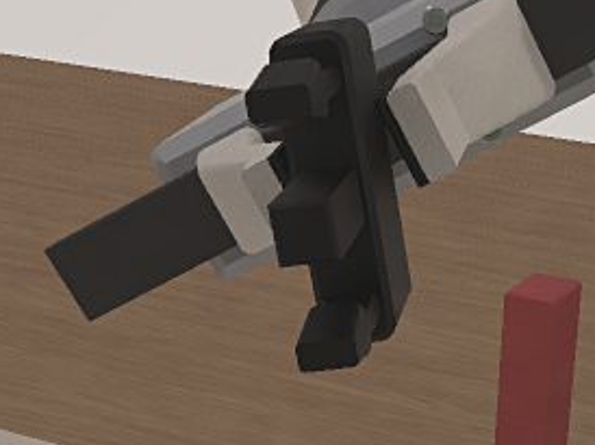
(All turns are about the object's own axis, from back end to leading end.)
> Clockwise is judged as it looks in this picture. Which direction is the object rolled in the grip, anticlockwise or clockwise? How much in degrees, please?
clockwise, 19°
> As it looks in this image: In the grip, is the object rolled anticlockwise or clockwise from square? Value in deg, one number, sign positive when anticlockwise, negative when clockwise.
-19
